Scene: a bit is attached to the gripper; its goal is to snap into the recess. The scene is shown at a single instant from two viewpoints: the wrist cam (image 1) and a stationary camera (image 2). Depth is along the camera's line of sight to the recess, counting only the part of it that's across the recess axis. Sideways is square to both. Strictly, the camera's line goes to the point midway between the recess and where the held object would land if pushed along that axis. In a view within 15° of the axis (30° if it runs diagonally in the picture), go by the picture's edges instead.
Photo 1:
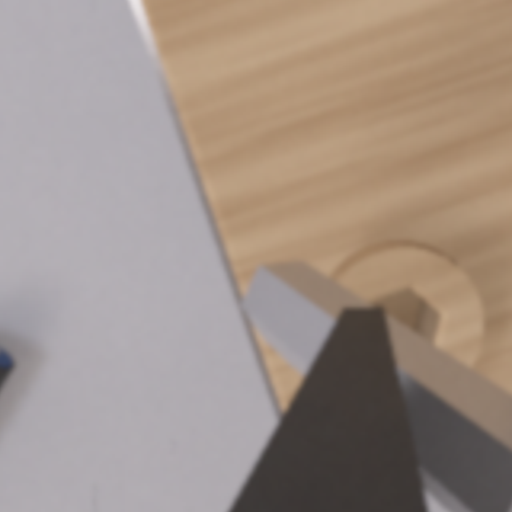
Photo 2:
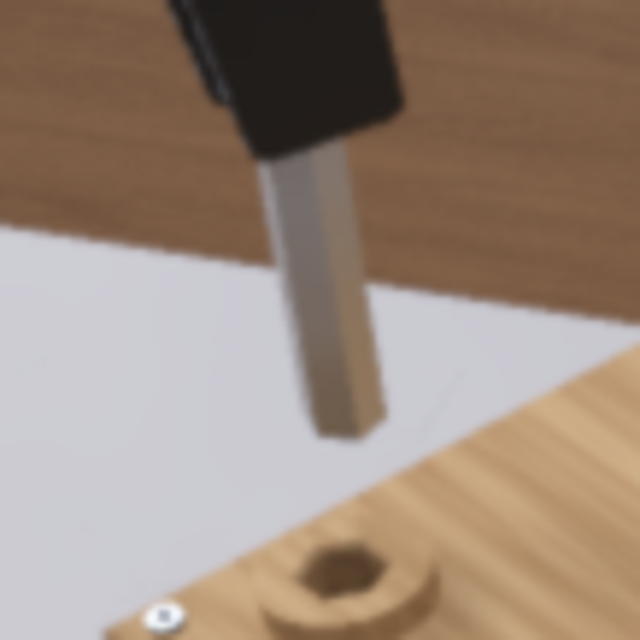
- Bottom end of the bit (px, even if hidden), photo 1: (281, 298)
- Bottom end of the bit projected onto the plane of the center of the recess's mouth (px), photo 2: (363, 478)
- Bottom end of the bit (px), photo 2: (346, 417)
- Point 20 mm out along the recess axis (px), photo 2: (300, 422)

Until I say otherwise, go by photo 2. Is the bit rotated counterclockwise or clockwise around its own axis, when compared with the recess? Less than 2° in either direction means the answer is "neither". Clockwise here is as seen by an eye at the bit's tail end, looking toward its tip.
Clockwise

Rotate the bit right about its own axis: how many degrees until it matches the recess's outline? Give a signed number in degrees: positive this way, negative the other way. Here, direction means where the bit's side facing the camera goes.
15
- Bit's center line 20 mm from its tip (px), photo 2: (323, 283)
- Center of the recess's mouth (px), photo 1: (402, 329)

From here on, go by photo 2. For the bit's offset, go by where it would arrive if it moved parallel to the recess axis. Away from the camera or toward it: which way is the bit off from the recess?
away

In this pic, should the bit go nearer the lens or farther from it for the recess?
Nearer
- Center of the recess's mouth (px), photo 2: (342, 569)
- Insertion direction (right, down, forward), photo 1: [-0.15, -0.22, 0.96]

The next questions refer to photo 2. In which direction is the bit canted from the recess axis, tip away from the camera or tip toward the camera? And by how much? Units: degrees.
9° away

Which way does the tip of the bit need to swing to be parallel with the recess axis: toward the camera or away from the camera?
Toward
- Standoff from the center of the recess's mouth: 8.4 mm

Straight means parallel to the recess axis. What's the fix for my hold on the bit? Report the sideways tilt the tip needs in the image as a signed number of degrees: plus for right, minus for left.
4°

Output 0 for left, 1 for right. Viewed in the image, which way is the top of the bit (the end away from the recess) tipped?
1
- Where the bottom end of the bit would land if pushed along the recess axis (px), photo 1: (274, 279)
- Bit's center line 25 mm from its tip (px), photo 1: (352, 353)

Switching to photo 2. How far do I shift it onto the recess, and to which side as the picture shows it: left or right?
5.0 mm to the left
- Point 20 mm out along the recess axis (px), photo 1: (437, 385)
